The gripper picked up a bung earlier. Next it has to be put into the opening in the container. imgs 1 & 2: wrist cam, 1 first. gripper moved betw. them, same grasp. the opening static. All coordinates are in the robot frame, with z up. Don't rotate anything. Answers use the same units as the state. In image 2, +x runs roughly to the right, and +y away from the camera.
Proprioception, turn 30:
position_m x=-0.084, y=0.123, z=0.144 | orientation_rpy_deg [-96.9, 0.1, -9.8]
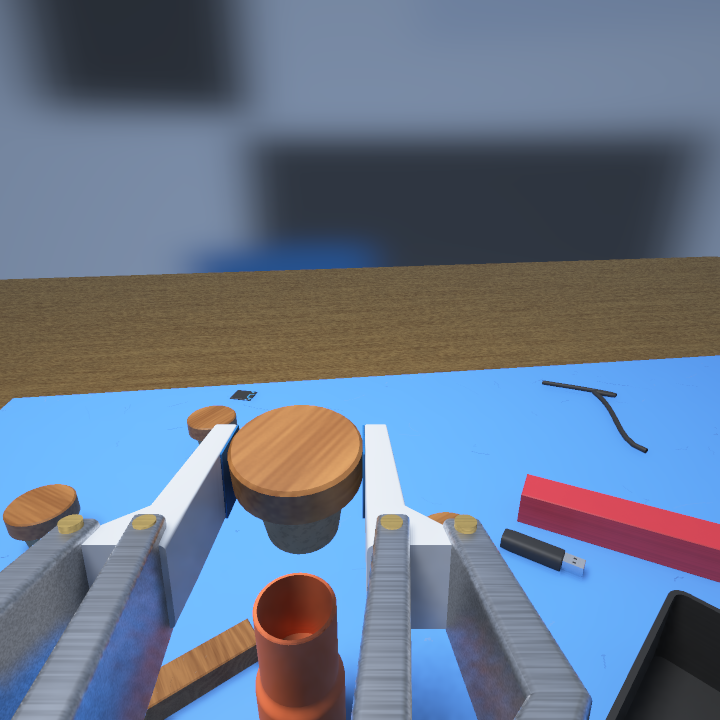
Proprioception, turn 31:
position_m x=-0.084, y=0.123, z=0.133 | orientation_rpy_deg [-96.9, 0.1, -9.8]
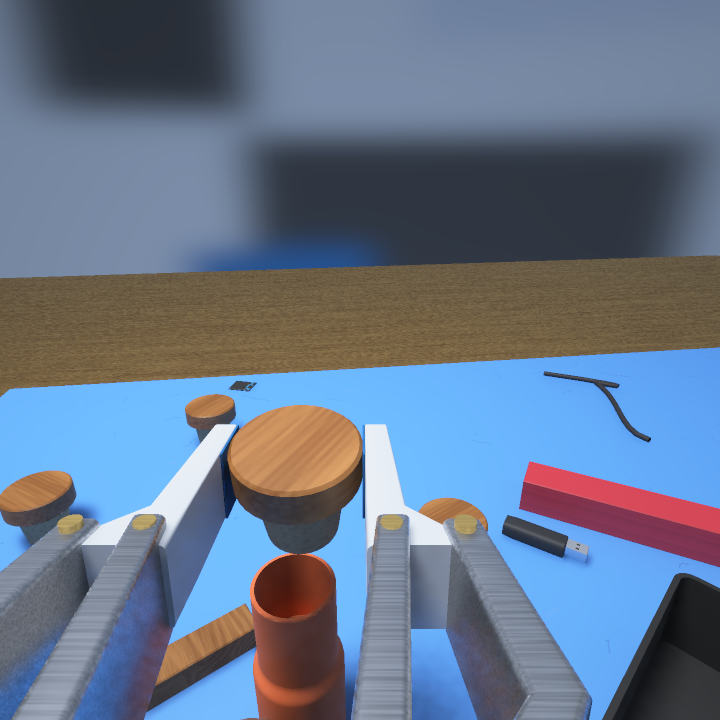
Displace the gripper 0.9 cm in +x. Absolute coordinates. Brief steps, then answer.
Now at x=-0.084, y=0.123, z=0.133
Move by x=0.009, y=0.000, z=0.000
x: -0.084 + 0.009 = -0.075
y: 0.123 + 0.000 = 0.123
z: 0.133 + 0.000 = 0.133
Answer: x=-0.075, y=0.123, z=0.133
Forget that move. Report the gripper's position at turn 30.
x=-0.084, y=0.123, z=0.144
